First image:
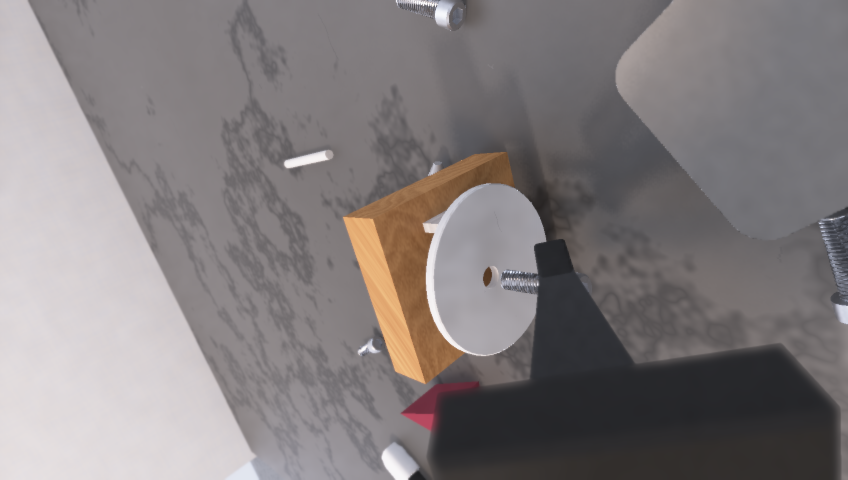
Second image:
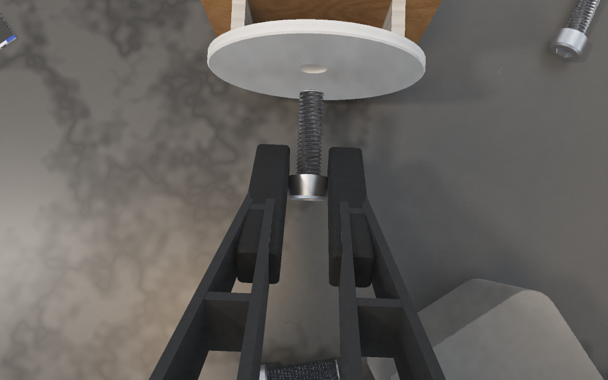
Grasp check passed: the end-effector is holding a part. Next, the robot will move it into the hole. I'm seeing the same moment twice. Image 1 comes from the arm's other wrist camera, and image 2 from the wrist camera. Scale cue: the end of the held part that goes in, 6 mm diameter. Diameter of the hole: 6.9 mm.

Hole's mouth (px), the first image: (490, 277)
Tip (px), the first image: (506, 279)
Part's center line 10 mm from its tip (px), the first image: (534, 283)
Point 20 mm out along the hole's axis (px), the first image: (546, 286)
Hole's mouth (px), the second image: (312, 68)
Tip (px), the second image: (311, 92)
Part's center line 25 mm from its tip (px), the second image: (307, 197)
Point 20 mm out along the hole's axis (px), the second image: (309, 152)
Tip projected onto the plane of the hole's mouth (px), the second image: (312, 69)
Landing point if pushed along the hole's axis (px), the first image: (491, 276)
